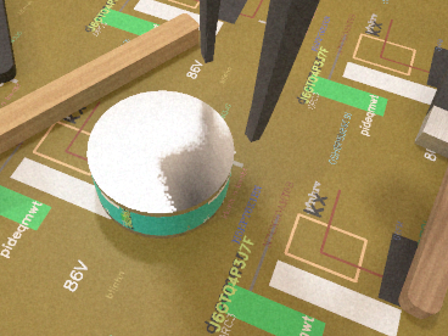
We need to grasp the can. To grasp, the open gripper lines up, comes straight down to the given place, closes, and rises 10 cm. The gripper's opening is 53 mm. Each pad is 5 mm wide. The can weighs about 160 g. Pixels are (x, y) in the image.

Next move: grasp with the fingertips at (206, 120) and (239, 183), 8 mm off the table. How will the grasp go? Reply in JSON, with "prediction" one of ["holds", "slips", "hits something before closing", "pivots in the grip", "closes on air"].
{"prediction": "slips"}
